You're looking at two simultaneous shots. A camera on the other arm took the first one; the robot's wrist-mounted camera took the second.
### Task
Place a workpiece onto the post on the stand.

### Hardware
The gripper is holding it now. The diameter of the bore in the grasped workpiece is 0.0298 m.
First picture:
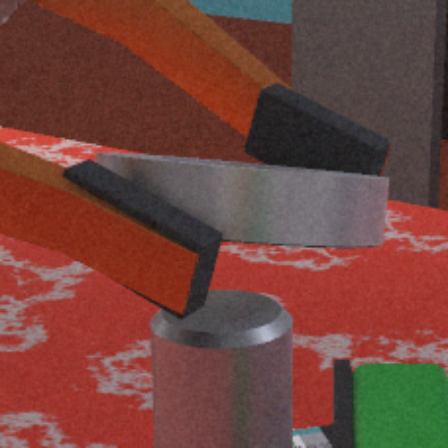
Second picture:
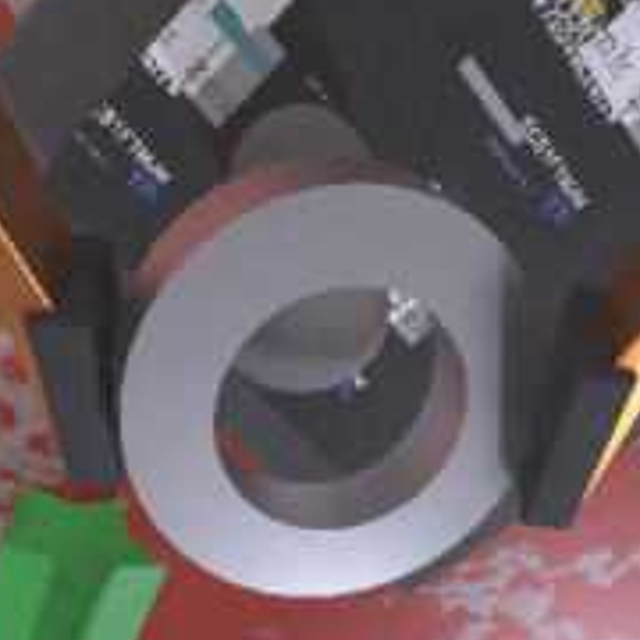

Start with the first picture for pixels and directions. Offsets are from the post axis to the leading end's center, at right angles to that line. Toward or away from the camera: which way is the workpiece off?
Away from the camera

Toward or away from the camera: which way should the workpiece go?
Toward the camera

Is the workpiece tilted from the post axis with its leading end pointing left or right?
left

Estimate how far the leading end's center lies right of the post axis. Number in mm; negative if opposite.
3.2

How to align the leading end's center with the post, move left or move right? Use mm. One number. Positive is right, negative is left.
-3.2

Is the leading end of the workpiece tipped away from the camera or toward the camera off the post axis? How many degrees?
toward, 14°
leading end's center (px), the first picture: [239, 231]
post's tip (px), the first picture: [221, 310]
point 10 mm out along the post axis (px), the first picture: [220, 255]
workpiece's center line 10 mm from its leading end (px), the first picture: [243, 172]
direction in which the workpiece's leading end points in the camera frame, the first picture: [-0.09, 0.99, 0.11]
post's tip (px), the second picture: [297, 313]
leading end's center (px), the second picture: [319, 377]
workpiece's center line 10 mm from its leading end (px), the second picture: [341, 413]
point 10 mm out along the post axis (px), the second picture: [296, 346]
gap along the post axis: 13.9 mm
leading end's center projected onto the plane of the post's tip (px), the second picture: [319, 328]
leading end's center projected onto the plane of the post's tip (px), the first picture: [240, 306]
